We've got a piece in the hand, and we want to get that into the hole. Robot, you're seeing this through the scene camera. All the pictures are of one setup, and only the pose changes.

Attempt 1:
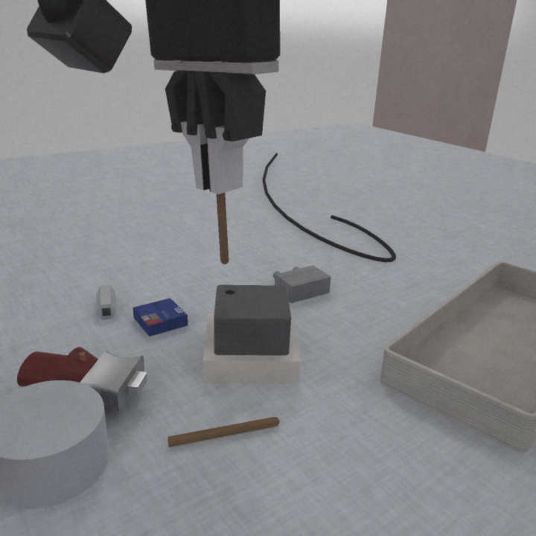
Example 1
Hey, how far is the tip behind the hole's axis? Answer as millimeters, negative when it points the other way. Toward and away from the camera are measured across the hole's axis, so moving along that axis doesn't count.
-3
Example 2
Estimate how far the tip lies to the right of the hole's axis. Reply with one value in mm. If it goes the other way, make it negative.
-4
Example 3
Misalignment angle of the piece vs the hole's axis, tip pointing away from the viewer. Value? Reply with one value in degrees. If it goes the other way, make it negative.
-1
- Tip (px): (224, 263)

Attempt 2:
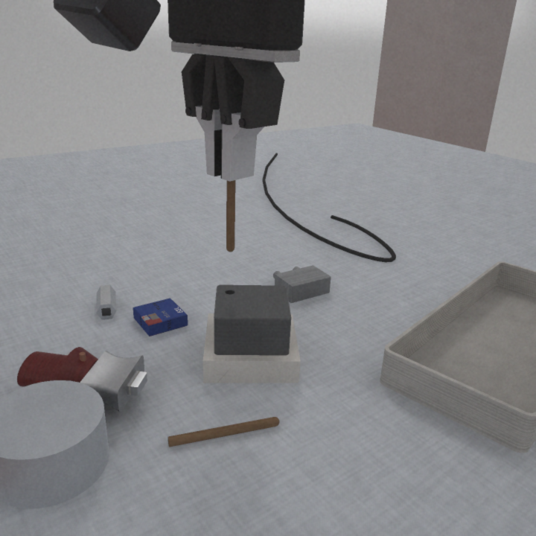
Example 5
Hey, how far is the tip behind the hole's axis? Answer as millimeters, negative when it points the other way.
0
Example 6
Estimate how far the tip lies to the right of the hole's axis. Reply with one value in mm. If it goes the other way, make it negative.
0
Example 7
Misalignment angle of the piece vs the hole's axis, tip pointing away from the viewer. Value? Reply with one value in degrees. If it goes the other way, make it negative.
0
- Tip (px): (230, 251)

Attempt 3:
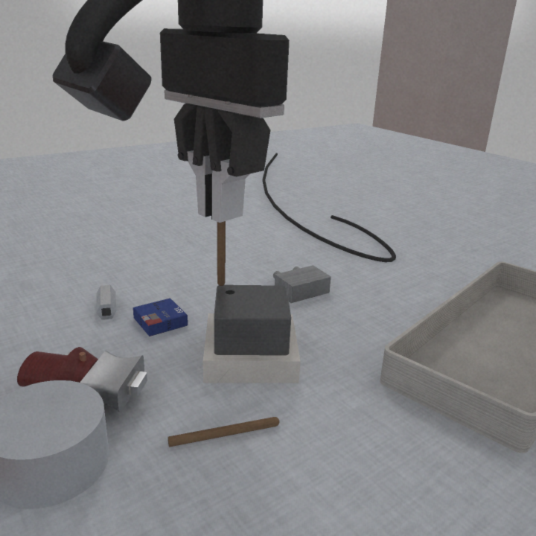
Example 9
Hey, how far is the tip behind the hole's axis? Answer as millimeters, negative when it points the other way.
7
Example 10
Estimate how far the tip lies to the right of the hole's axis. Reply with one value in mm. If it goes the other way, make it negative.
-6
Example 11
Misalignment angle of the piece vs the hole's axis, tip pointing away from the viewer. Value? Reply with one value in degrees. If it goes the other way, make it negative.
0
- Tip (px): (221, 285)

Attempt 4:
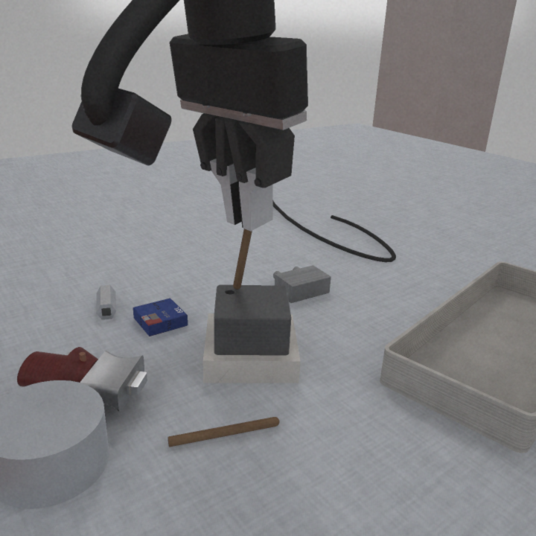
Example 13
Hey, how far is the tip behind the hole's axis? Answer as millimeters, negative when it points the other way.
4
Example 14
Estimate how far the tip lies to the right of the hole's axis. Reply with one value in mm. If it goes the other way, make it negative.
4
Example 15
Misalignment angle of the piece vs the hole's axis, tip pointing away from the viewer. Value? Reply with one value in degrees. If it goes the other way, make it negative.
2
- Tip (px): (236, 288)

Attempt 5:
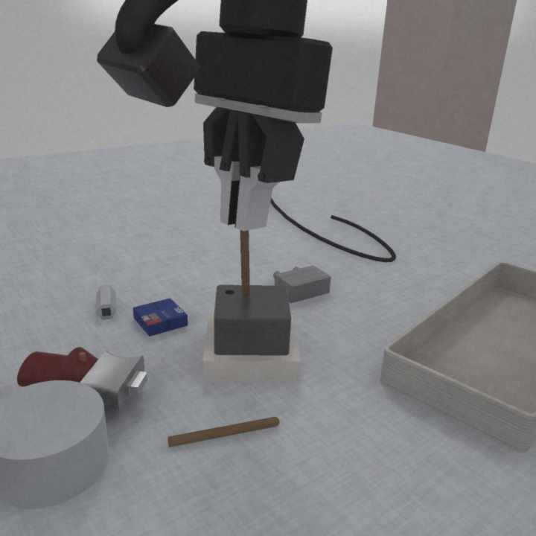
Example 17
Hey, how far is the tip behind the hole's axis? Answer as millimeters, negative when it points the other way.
-6
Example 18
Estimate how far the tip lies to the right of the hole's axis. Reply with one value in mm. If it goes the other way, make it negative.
11
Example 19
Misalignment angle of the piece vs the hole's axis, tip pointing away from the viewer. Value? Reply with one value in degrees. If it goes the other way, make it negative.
1
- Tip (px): (246, 296)

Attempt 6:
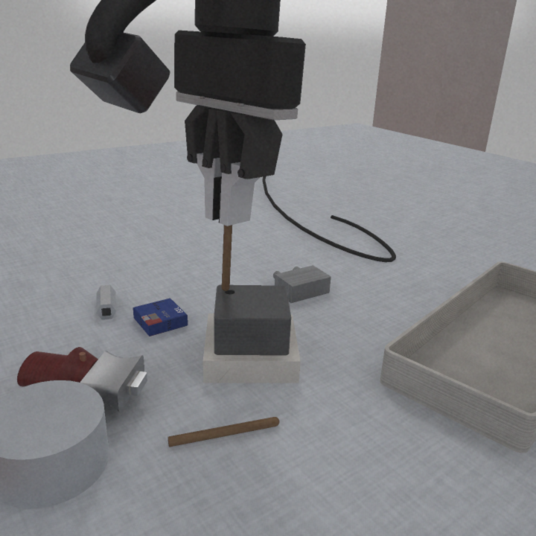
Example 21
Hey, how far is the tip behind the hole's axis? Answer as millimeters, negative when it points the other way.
1
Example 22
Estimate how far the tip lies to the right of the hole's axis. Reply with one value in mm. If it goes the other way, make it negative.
-3
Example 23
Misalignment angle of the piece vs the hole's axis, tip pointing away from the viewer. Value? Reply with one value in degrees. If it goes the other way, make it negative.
-1
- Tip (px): (225, 290)

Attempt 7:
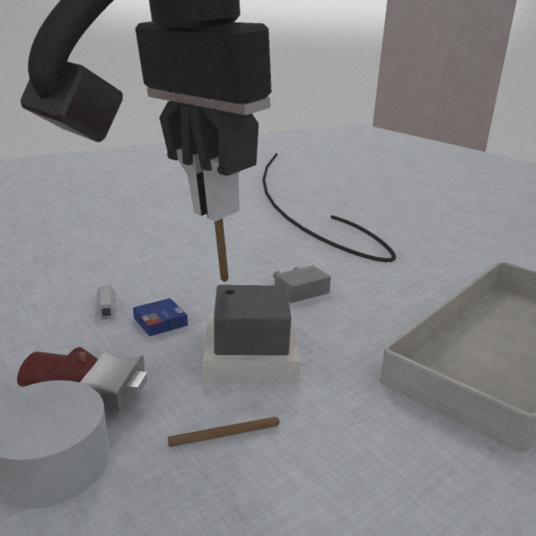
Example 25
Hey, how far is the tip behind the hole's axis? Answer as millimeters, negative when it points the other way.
4
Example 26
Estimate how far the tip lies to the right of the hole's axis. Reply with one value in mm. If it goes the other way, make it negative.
-4
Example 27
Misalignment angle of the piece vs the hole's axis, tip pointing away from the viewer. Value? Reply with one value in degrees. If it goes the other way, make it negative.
5
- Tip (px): (224, 281)

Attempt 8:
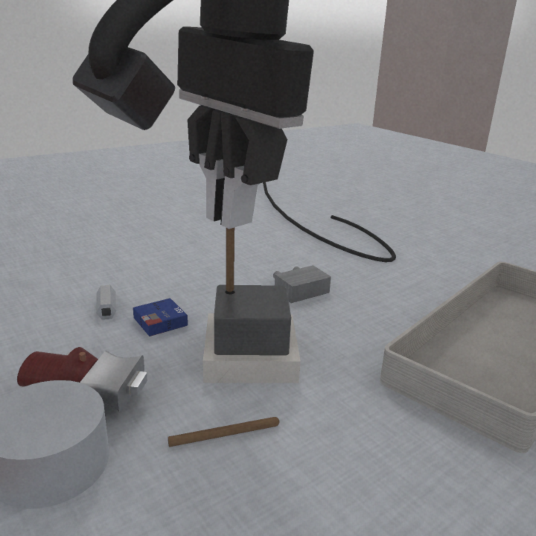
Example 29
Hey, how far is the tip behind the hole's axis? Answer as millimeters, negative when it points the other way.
0
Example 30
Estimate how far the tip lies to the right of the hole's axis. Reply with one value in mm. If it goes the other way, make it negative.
0
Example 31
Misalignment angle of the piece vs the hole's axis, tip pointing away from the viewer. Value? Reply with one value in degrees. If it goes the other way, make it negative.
0
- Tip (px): (229, 291)
